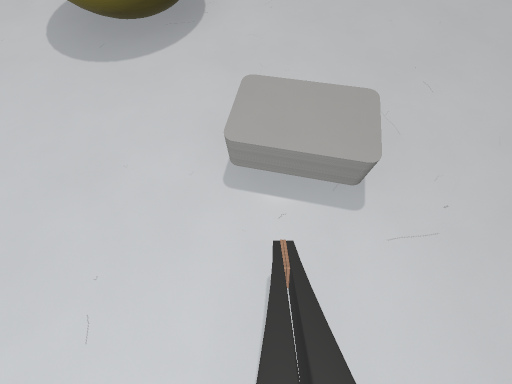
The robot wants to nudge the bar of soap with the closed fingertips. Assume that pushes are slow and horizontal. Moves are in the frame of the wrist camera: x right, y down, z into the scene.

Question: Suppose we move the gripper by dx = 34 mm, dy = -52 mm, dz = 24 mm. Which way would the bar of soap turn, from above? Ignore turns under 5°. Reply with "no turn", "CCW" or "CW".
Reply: CCW

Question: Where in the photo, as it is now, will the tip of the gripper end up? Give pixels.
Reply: (335, 150)

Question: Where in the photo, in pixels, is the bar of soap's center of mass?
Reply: (300, 128)
